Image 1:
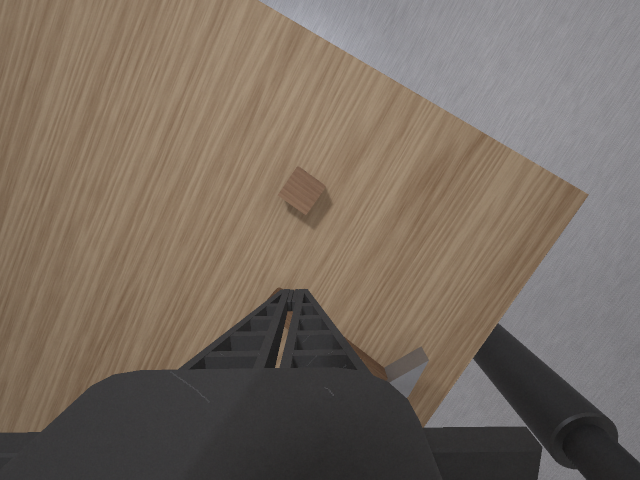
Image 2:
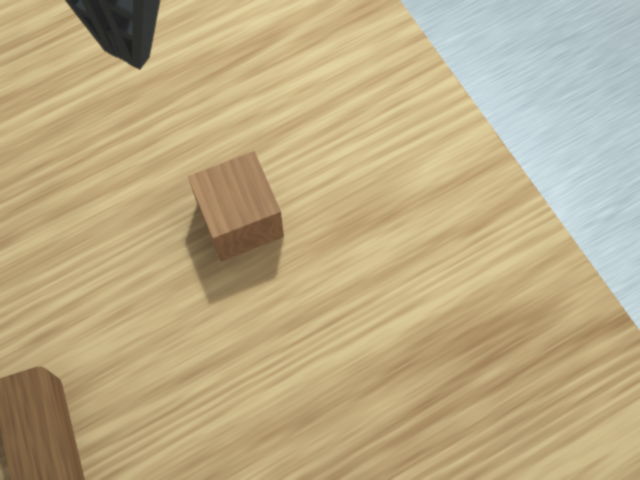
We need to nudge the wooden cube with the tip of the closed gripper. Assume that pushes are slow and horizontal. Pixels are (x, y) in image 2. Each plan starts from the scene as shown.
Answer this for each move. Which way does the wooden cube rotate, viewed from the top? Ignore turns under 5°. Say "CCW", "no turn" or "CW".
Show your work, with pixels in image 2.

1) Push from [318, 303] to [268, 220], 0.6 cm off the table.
Center of mass: [237, 207]
Looking along the push, its line passes 1.2 cm right of the center of mass.
Pushing on the right turns it counterclockwise.
Answer: CCW

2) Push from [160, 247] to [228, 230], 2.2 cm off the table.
Center of mass: [237, 207]
Looking along the push, its line passes 1.3 cm right of the center of mass.
Pushing on the right turns it counterclockwise.
Answer: CCW

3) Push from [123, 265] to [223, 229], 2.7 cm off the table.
Center of mass: [237, 207]
Looking along the push, its line passes 1.2 cm right of the center of mass.
Pushing on the right turns it counterclockwise.
Answer: CCW

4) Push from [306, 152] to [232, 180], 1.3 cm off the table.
Center of mass: [237, 207]
Looking along the push, its line passes 1.8 cm right of the center of mass.
Pushing on the right turns it counterclockwise.
Answer: CCW

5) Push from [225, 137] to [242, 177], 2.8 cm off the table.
Center of mass: [237, 207]
Looking along the push, its line passes 0.8 cm left of the center of mass.
Pushing on the left turns it clockwise.
Answer: CW

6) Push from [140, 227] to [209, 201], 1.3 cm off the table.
Center of mass: [237, 207]
Looking along the push, its line passes 1.1 cm left of the center of mass.
Pushing on the left turns it clockwise.
Answer: CW
